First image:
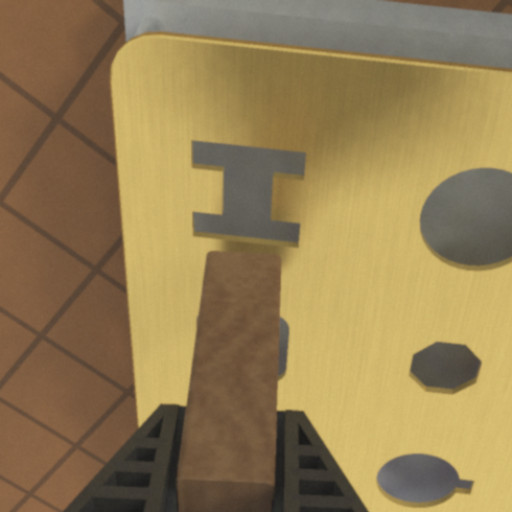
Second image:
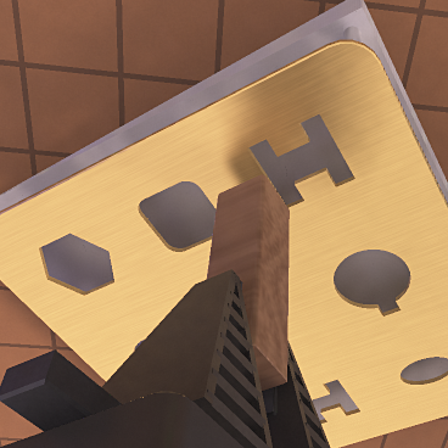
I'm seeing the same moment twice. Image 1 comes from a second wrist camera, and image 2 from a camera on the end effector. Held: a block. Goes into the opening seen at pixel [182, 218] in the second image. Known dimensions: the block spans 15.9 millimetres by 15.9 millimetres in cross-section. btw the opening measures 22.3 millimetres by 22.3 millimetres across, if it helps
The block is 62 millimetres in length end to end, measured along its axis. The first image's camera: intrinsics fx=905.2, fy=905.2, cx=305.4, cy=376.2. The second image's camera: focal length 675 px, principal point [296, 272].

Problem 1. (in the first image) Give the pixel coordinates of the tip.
[243, 281]

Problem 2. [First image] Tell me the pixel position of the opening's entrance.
[242, 346]

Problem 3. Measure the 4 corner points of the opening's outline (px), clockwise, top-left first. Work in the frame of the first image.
[196, 305], [290, 315], [285, 384], [197, 374]

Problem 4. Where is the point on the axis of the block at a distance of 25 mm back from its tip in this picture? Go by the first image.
[237, 360]

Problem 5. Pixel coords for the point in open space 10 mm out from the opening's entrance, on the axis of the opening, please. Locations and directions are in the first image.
[236, 374]

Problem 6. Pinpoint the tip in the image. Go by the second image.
[254, 203]

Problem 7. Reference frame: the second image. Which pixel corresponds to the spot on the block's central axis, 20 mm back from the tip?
[250, 249]

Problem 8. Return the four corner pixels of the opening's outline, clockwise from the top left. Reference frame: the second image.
[132, 204], [192, 176], [231, 230], [173, 255]

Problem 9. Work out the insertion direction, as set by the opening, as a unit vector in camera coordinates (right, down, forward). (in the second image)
[0.03, -0.63, 0.77]

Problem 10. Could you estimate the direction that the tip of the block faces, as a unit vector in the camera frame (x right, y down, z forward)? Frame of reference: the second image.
[0.00, -0.69, 0.72]

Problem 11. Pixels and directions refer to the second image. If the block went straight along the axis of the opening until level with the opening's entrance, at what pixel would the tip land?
[256, 187]

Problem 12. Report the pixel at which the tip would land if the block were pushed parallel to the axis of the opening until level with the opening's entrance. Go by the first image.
[248, 258]

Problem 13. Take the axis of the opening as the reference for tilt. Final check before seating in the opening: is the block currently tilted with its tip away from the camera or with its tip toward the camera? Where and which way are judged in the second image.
It is tilted with its tip 4° toward the camera.

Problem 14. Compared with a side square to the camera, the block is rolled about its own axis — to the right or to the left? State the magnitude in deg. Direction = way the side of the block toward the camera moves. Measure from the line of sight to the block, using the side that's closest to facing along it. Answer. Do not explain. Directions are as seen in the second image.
34° left

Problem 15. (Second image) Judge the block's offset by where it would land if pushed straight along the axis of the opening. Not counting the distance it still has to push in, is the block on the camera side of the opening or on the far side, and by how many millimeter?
On the camera side, 17 mm.

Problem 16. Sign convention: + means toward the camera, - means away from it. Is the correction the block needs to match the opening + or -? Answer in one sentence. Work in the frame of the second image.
The correction is -.

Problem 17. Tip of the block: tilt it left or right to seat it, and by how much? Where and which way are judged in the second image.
Right by 3°

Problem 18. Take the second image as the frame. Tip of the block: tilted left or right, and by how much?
Left by 3°
